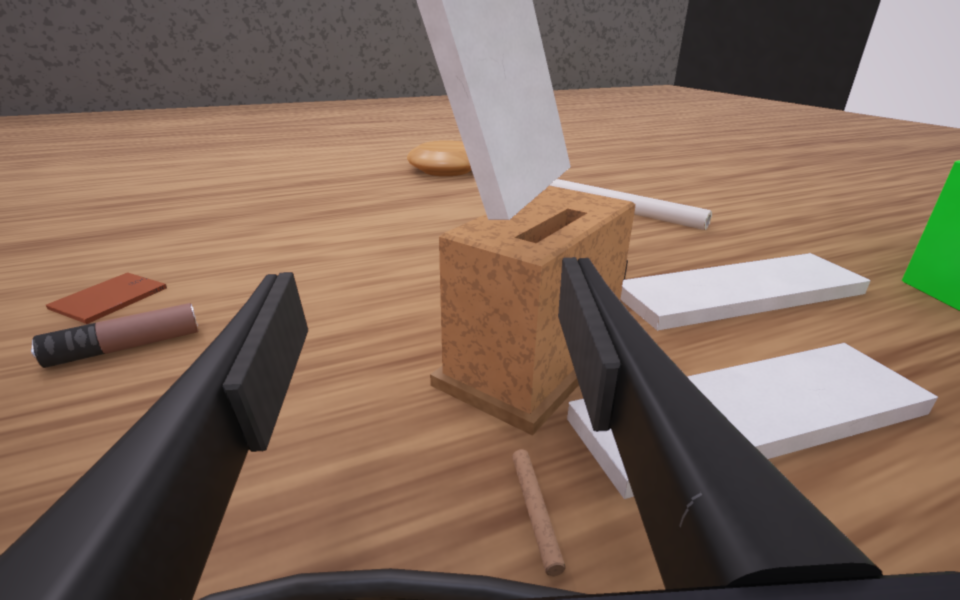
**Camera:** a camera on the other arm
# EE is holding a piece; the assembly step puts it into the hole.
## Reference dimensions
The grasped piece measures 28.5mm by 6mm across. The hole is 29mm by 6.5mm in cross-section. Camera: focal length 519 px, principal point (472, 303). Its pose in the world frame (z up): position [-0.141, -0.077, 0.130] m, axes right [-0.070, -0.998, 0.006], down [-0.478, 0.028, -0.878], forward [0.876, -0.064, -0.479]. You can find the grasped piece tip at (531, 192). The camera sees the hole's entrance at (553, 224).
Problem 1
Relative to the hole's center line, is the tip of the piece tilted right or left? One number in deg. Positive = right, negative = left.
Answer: 18
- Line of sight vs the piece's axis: 70°
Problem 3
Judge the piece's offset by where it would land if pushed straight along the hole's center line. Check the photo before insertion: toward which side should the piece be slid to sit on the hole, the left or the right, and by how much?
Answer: The right, 6 mm
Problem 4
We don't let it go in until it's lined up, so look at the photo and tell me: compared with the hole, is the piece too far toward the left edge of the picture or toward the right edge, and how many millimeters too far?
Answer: Toward the left edge, 6 mm
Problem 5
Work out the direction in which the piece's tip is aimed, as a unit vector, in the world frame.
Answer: [0.01, -0.32, -0.95]
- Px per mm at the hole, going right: 3.8
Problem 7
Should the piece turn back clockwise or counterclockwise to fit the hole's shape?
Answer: counterclockwise
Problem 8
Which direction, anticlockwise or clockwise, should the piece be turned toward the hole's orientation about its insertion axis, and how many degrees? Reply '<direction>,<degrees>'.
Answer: anticlockwise,2
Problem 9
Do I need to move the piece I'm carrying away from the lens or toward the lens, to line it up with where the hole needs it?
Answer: I need to move it away from the lens.
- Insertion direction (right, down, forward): [-0.01, 0.88, 0.48]
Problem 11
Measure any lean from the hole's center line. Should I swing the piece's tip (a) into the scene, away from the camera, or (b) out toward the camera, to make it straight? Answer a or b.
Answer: b
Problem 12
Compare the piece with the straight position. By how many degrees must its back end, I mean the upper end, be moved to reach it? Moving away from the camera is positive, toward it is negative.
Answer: +5°
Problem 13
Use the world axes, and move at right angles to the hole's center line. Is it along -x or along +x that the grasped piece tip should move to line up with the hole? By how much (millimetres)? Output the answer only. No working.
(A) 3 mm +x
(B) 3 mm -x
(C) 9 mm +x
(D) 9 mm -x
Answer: C
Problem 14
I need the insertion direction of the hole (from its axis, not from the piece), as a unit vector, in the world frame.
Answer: [0.00, 0.00, -1.00]
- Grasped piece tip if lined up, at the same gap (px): (556, 182)
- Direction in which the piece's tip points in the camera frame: [0.31, 0.82, 0.48]
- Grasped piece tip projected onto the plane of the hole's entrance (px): (528, 237)
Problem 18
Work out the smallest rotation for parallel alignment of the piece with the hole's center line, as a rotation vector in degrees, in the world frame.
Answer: [18, 1, 0]
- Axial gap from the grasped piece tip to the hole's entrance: 11 mm
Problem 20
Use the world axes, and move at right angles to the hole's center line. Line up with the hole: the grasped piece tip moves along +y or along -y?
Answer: -y
